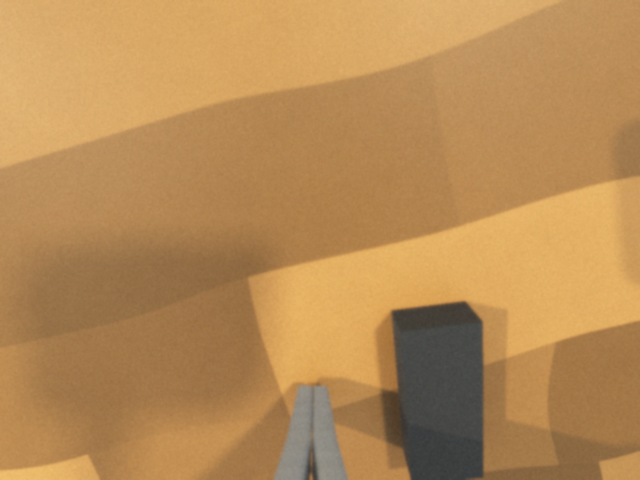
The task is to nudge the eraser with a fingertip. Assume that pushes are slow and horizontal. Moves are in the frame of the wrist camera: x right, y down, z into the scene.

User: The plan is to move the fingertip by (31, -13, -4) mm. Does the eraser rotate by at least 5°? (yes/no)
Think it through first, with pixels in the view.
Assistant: The push goes from (312, 404) to (425, 364).
In the view, it goes mostly right.
The center of mass is at (438, 395).
The push's line passes above the center of mass.
Pushing right, above the center of mass, turns it clockwise.
Answer: yes

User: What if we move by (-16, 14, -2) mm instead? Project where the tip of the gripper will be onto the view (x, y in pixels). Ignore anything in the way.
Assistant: (255, 459)

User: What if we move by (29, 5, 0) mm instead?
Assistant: (411, 423)
